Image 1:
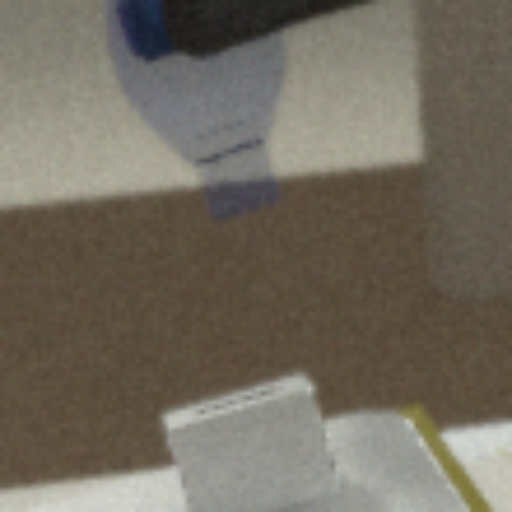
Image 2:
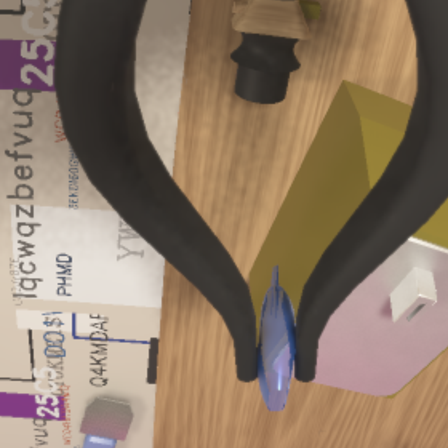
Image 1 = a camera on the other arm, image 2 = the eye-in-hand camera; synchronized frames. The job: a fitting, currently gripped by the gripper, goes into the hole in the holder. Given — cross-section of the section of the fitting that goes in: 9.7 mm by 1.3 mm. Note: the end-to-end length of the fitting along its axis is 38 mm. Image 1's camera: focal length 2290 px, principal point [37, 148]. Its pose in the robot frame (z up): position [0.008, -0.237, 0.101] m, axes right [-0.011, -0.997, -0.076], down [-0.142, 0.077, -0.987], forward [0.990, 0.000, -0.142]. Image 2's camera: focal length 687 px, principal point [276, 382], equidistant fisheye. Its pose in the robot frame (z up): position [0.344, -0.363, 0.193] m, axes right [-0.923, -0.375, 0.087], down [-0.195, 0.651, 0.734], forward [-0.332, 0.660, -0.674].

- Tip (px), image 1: [245, 210]
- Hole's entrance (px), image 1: [235, 401]
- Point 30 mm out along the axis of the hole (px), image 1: [153, 127]
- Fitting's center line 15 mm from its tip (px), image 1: [213, 96]
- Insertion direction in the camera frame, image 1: [0.29, 0.95, 0.14]
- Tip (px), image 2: [274, 275]
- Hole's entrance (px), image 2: [415, 312]
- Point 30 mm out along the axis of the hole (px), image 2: [426, 396]
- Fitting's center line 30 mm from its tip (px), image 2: [276, 371]
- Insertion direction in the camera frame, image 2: [0.00, -0.86, 0.51]
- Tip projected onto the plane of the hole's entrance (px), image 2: [274, 250]
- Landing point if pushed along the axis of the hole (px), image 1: [265, 279]
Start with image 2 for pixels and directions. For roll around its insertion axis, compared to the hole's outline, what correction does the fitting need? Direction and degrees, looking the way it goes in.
Clockwise 18°
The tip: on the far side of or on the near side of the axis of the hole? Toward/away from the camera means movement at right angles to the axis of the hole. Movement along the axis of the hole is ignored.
Near side
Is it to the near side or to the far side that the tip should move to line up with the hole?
Far side
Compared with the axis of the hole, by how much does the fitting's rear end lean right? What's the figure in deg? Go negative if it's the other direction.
1
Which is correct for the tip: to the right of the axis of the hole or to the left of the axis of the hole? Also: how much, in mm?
Left, 39.1 mm
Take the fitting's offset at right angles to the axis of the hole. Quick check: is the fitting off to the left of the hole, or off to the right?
It's off to the left.
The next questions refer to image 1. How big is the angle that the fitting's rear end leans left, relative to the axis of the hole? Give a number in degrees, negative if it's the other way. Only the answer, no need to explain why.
-1
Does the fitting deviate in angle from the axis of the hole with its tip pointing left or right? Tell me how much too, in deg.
Left, 1°
